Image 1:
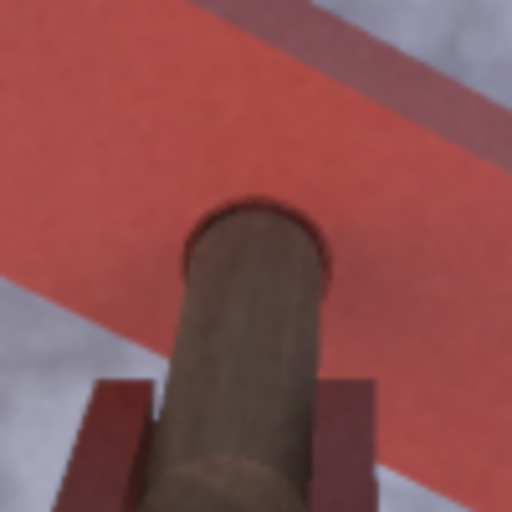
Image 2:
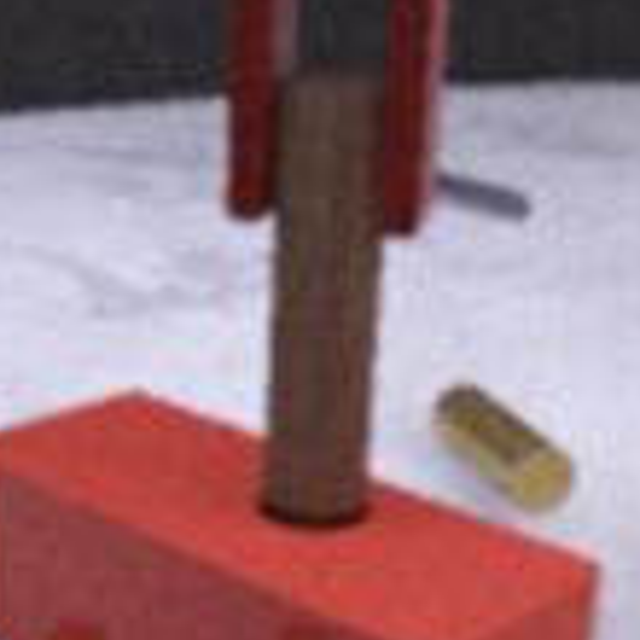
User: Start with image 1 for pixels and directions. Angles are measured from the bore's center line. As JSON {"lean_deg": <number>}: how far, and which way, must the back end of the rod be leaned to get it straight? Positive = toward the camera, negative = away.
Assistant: {"lean_deg": 2}
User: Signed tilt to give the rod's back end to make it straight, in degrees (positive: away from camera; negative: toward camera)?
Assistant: -2°
